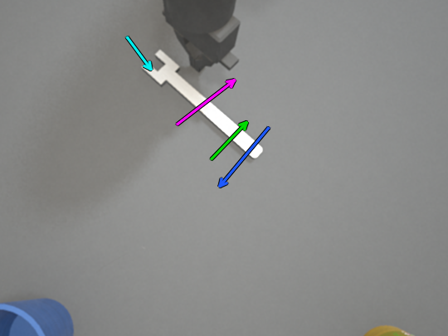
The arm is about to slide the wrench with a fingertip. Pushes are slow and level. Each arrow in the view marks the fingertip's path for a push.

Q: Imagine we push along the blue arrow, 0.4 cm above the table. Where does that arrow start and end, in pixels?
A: From [268, 127] to [219, 186]

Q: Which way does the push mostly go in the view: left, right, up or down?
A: down

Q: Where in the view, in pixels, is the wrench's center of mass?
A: [197, 101]

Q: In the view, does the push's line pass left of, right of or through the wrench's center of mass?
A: Right of it

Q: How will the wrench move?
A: It slides, and turns clockwise by about 30° (seen from above).
